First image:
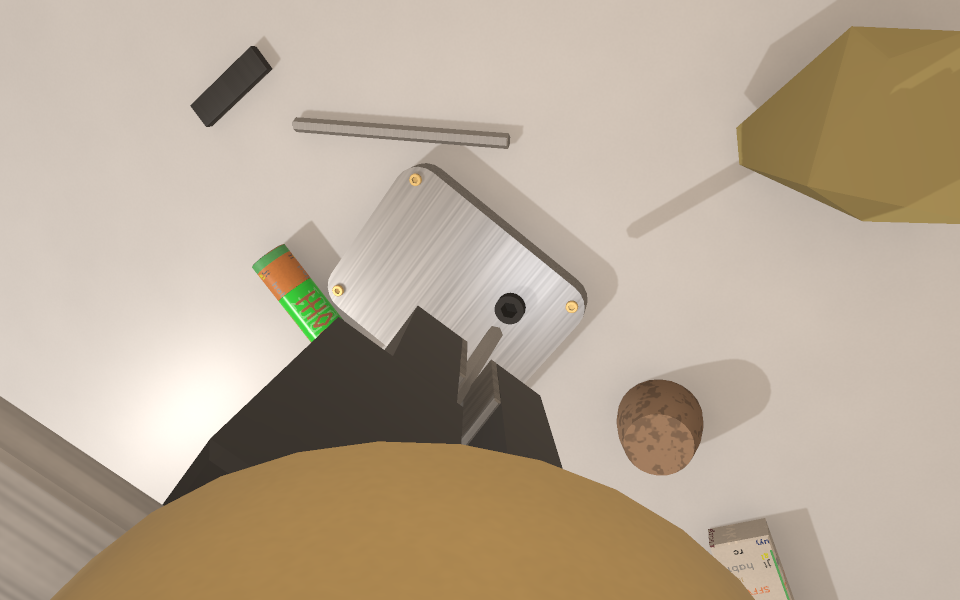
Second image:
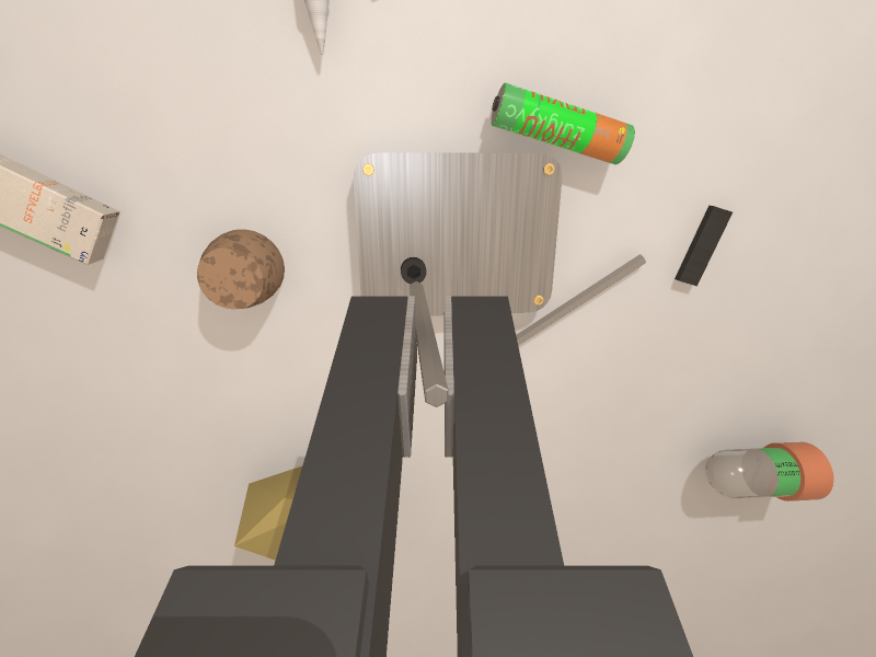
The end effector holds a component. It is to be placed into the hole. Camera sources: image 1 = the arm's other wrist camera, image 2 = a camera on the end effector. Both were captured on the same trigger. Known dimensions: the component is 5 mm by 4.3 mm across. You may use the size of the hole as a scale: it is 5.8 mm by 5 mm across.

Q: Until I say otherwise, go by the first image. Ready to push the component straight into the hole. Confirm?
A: Yes. It's lined up and straight, so slide it straight in.
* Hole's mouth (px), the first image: (508, 310)
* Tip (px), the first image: (495, 333)
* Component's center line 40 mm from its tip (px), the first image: (459, 388)
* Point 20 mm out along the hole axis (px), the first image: (495, 331)
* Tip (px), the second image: (416, 288)
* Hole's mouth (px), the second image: (413, 272)
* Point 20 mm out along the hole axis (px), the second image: (416, 286)
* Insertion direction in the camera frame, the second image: [-0.10, -0.36, 0.93]
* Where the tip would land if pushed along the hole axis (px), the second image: (413, 272)
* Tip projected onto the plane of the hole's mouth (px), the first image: (509, 310)
